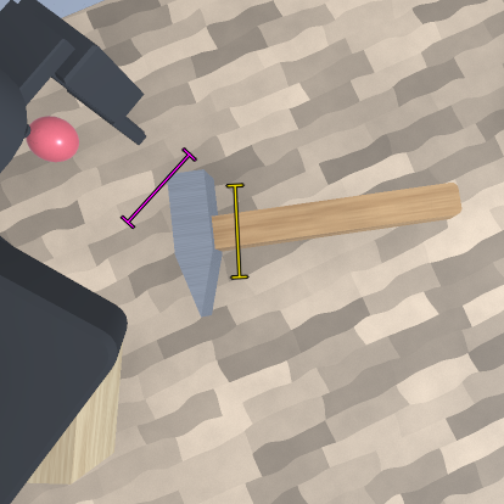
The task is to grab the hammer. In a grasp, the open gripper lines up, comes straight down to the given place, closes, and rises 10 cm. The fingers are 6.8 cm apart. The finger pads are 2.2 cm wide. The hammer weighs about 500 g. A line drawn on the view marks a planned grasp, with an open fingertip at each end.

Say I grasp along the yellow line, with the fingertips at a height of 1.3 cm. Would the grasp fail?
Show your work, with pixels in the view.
Open fingertips: [235, 185] and [239, 277]
Way in: clear.
The fingers overlap it by 0.7 cm from their tips.
Width at the pads: 2.5 cm
Once gripped, the pads press on it head-on.
Weight: about 500 g
Center of mass: [211, 230], 1.9 cm horizontally from the middle of where it's gripped
The pads can hold that.
Answer: No
